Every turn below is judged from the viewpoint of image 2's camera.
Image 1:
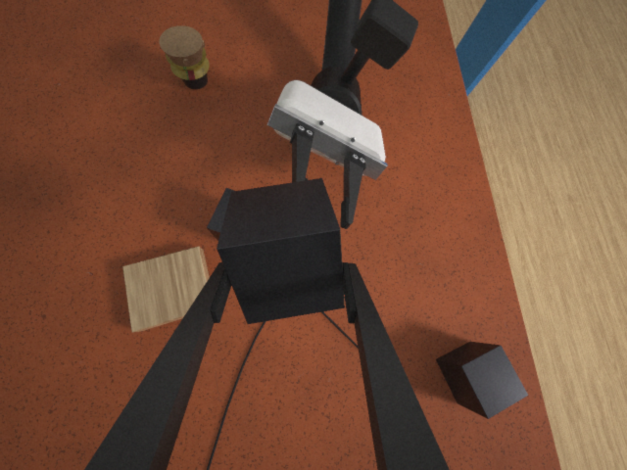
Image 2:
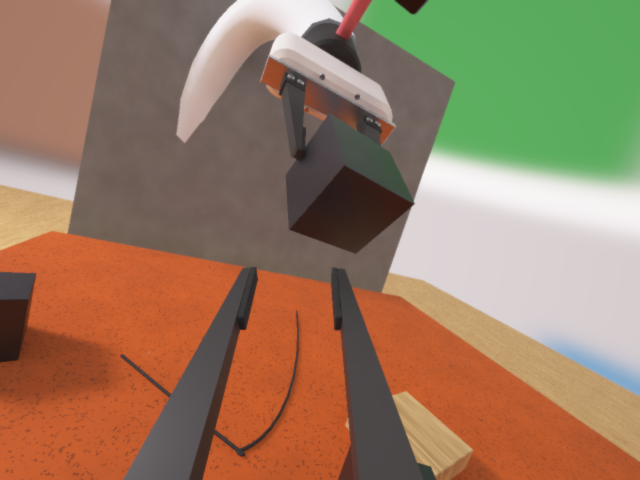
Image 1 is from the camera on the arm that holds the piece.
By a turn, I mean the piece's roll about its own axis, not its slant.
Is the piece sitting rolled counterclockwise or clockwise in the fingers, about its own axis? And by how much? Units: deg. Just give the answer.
Clockwise, 8°
